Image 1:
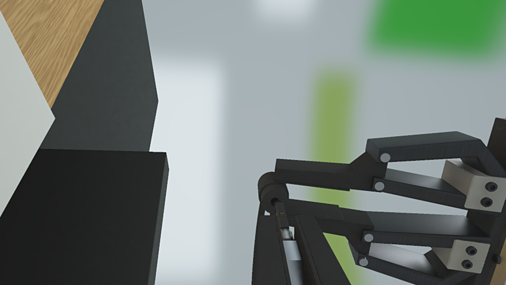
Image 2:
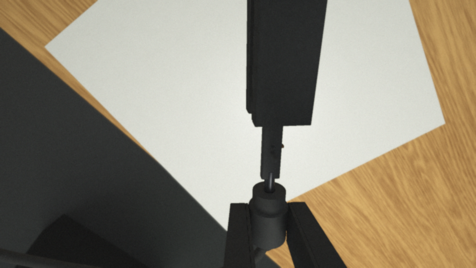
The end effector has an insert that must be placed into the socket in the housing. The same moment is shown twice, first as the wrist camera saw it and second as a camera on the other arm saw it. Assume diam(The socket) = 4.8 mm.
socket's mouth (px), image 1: (275,202)
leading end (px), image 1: (278,203)
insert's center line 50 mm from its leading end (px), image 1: (292,268)
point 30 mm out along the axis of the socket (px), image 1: (281,233)
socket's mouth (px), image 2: (269,189)
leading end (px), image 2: (269,189)
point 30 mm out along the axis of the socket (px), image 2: (273,121)
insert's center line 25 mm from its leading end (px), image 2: (272,132)
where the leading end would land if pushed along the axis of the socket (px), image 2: (268,192)
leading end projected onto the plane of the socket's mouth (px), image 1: (277,202)
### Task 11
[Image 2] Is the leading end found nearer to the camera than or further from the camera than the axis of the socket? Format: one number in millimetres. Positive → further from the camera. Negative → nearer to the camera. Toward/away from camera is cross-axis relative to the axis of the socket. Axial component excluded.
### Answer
-1.6
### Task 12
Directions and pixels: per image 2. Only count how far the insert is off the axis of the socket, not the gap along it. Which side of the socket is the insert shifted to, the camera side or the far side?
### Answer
The camera side, 1.6 mm.
